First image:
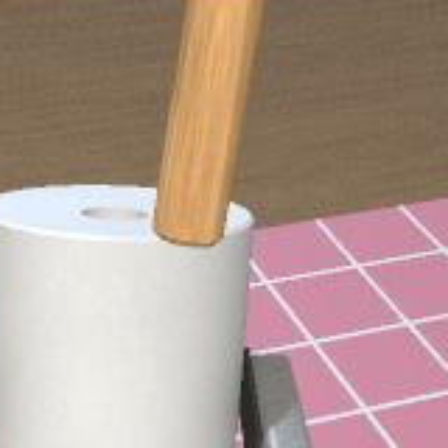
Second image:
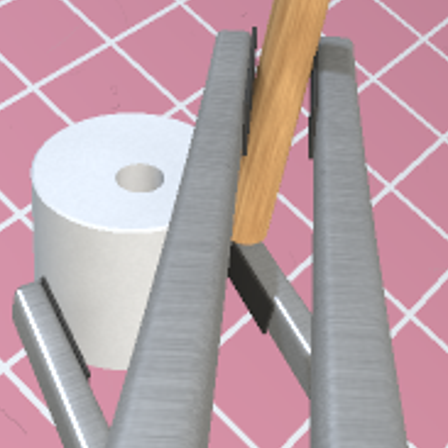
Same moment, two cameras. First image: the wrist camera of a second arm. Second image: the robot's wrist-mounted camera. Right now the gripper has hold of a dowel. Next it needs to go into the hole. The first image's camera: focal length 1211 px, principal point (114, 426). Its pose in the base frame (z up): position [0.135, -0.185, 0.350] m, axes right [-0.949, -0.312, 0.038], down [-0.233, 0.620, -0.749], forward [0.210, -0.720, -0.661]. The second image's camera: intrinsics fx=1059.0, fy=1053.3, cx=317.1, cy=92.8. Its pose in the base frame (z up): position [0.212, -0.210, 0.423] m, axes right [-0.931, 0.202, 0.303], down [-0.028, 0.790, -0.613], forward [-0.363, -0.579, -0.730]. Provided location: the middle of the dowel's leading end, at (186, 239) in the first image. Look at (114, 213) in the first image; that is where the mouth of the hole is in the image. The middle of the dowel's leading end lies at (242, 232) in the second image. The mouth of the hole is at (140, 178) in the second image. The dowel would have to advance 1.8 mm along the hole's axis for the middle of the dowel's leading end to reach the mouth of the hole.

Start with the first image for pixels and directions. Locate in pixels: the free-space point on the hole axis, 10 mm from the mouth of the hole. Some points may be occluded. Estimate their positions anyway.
(117, 132)

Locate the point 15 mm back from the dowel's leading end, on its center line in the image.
(209, 98)

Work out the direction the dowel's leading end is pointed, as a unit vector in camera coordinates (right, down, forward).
[-0.13, 0.90, 0.41]

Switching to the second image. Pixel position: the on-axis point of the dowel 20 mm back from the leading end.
(267, 133)

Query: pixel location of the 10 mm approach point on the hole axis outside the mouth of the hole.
(141, 131)

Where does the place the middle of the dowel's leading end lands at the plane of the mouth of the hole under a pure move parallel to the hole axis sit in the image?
(242, 240)

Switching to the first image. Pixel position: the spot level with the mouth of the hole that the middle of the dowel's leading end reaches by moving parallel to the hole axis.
(185, 255)

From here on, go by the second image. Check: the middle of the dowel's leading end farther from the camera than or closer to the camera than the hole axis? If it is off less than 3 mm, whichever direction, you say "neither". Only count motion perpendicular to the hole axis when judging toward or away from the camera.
closer

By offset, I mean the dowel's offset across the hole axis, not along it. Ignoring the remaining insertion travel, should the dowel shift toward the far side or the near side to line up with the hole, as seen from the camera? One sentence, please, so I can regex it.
It should shift toward the far side.

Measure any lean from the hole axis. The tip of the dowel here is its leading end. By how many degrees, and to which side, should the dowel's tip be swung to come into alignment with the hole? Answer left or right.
6 degrees, right

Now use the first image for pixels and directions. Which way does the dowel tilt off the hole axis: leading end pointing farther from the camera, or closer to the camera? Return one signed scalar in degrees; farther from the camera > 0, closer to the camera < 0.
3
